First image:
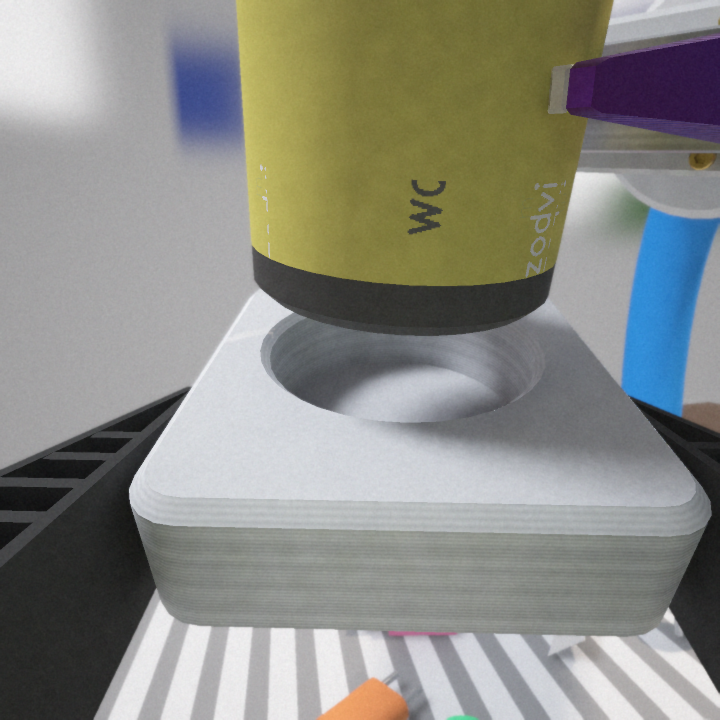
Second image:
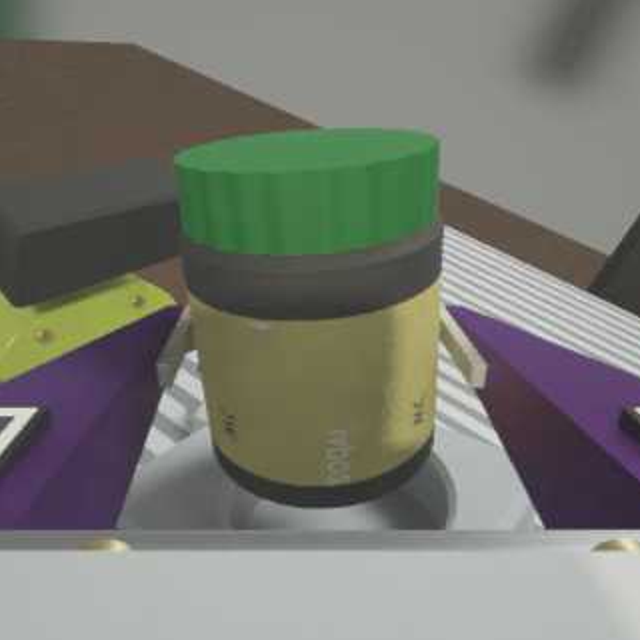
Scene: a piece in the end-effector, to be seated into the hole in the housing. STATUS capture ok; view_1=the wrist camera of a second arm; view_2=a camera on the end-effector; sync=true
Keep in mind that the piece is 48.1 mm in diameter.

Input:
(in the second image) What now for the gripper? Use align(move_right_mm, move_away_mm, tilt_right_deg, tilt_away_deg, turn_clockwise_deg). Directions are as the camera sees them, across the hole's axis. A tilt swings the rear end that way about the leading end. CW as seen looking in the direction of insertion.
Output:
align(2.2, -3.1, 0, 3, 0)
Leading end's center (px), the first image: (398, 284)
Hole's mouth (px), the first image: (401, 341)
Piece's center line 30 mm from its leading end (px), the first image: (414, 80)
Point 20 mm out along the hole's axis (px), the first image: (405, 235)
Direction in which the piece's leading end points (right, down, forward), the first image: [-0.05, 0.89, 0.45]
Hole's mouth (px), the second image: (335, 484)
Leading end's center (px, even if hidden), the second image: (321, 429)
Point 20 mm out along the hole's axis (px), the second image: (330, 408)
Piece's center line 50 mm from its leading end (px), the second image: (308, 209)
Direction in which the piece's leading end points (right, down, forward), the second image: [0.07, 0.92, 0.39]
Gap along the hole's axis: 12.6 mm
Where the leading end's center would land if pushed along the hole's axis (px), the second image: (324, 475)
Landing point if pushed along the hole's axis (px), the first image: (396, 350)

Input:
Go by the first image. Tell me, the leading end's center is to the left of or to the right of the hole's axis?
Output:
Left

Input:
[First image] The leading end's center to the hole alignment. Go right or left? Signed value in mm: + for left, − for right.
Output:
-0.7

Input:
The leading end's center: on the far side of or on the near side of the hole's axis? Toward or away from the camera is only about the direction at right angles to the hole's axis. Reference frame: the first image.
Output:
Near side

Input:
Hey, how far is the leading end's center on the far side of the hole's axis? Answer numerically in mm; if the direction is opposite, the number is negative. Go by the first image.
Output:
-3.7
